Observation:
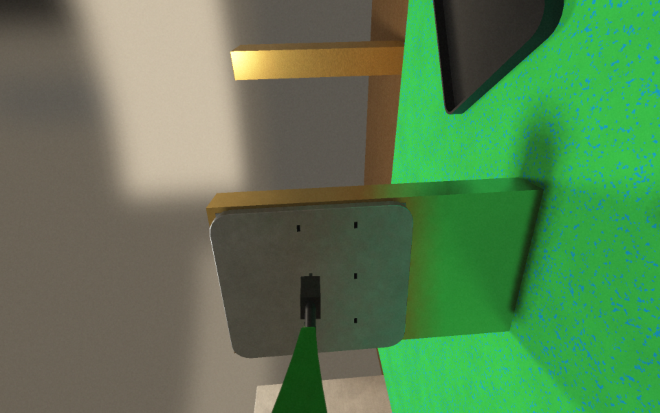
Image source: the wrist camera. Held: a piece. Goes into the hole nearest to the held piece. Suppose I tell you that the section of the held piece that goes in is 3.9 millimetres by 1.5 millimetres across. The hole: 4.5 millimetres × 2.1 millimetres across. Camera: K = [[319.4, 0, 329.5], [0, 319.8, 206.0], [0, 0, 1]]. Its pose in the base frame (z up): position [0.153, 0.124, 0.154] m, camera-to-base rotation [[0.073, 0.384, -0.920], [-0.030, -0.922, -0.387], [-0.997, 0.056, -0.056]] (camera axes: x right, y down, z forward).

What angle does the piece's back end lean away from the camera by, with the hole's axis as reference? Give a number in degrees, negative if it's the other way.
-2
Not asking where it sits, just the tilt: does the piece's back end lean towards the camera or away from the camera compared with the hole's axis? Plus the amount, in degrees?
2 degrees towards
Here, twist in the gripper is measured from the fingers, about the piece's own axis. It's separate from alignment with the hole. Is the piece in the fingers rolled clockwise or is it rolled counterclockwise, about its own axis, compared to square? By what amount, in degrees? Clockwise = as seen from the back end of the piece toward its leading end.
Can't tell exactly from this view: somewhere between 26 degrees clockwise and 16 degrees counterclockwise. A closer look or another angle would help.
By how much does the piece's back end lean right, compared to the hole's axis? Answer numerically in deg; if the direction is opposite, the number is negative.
-1
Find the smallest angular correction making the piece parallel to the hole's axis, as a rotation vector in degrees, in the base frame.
[0, 1, -3]
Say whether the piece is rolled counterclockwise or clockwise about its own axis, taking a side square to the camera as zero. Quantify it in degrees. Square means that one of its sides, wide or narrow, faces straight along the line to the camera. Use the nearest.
Unclear from this view: probably between 8 degrees clockwise and 34 degrees counterclockwise. I'd look again from closer, or from another side.
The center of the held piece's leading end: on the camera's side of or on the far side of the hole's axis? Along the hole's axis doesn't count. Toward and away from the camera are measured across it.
camera's side
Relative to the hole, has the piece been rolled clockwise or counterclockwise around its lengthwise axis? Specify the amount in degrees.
Can't tell exactly from this view: somewhere between 10 degrees clockwise and 32 degrees counterclockwise. I'd look again from closer, or from another side.
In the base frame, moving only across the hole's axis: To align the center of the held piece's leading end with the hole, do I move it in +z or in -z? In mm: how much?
6.9 mm +z
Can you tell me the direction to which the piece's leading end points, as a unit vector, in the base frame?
[-1.00, -0.04, -0.02]
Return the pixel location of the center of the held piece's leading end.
(310, 276)
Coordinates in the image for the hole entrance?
(298, 228)
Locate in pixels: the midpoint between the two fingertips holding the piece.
(309, 340)
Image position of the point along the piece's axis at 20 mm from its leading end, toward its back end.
(310, 303)
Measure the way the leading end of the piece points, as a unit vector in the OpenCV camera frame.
[-0.05, -0.34, 0.94]
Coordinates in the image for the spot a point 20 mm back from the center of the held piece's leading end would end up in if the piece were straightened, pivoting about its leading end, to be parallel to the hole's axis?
(311, 305)
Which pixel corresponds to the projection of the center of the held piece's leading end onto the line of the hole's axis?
(296, 281)
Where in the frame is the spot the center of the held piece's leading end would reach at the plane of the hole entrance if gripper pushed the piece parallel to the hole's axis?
(309, 224)
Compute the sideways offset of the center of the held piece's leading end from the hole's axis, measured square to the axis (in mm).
7.3
